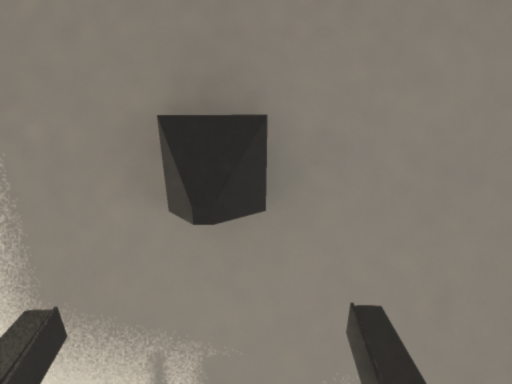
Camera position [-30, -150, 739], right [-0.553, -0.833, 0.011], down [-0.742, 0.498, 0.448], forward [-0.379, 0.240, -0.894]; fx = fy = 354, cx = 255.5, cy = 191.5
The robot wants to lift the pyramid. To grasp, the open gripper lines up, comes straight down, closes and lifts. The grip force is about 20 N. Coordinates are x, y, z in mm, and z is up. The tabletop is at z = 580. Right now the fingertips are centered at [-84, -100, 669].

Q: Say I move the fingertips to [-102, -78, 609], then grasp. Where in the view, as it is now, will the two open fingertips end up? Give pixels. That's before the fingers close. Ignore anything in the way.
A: [124, 262] and [291, 260]

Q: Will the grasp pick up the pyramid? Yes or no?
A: No
